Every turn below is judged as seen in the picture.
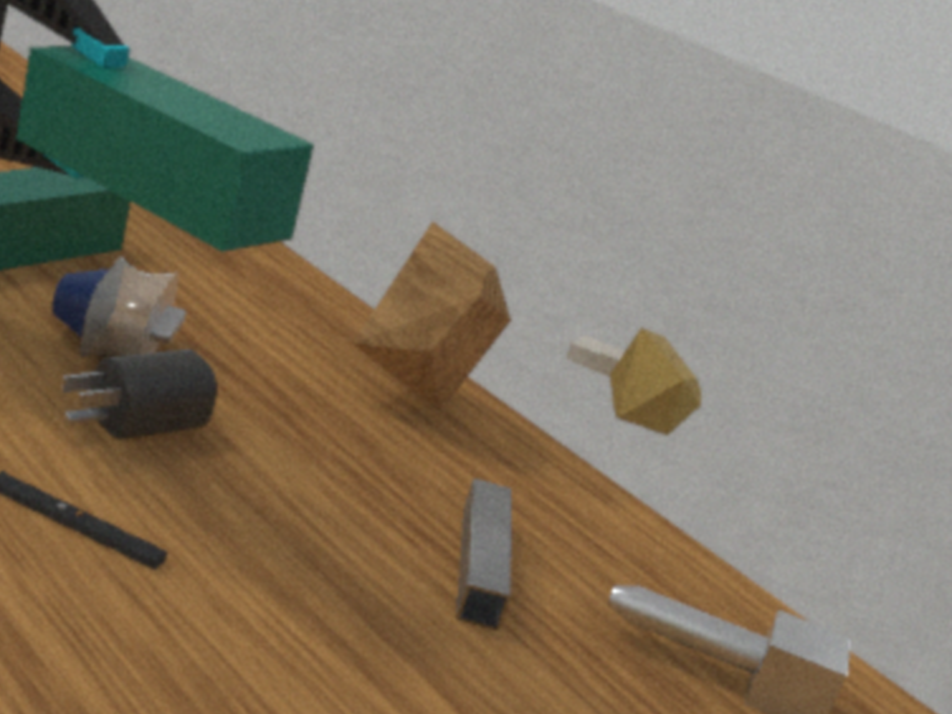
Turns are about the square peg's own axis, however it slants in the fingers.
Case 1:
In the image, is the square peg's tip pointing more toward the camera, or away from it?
Toward
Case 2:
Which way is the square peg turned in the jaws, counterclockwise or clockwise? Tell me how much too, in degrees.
0 degrees
